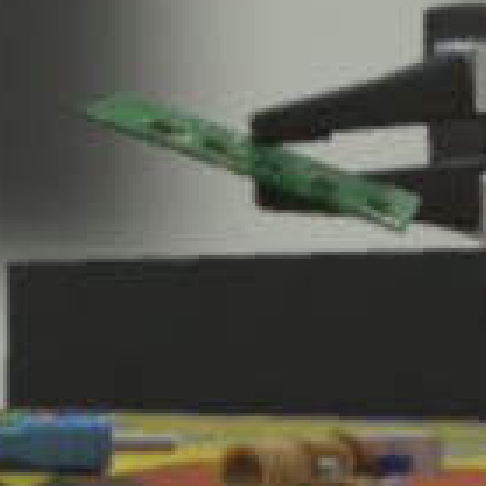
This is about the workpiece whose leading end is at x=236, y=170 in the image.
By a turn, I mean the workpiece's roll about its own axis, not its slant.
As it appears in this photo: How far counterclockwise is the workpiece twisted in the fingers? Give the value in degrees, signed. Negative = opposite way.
-22
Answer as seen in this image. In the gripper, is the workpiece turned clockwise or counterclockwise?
clockwise
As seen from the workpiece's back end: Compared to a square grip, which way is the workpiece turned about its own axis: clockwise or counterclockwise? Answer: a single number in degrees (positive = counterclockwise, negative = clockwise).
22
